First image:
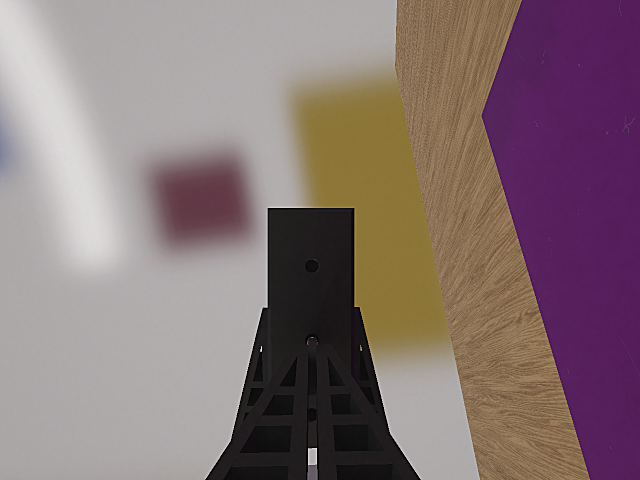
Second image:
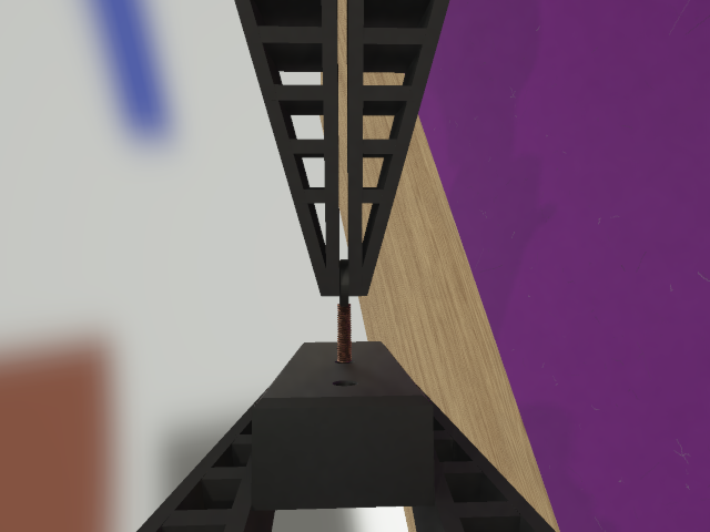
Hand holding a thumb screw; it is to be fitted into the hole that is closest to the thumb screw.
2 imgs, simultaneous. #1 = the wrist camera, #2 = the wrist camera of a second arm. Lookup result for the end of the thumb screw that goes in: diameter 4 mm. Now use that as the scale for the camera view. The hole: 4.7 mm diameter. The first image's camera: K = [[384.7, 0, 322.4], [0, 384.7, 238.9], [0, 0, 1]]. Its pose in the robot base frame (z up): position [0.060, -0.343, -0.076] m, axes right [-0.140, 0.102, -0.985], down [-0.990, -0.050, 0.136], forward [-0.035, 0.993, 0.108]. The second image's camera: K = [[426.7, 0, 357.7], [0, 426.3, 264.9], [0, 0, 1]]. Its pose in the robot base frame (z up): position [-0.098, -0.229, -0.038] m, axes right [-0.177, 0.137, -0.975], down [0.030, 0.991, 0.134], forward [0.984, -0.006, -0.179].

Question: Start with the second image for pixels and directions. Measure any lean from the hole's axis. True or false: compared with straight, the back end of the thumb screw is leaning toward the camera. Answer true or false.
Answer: true

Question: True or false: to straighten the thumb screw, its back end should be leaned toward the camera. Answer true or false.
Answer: false

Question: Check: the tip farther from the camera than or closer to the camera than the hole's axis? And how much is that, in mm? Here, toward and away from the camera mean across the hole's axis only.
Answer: 0.3 mm closer
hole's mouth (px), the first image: (312, 340)
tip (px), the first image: (312, 341)
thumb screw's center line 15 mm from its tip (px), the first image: (312, 357)
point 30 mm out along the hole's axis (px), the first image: (312, 367)
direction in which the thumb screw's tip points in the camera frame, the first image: [-0.03, -0.09, 1.00]
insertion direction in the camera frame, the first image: [-0.03, 0.00, 1.00]
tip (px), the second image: (344, 361)
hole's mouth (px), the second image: (344, 361)
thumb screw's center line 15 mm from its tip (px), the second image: (344, 306)
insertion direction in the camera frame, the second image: [0.01, 1.00, -0.06]
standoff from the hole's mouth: 0.3 mm
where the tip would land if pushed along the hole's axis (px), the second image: (344, 362)
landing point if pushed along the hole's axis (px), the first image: (312, 341)
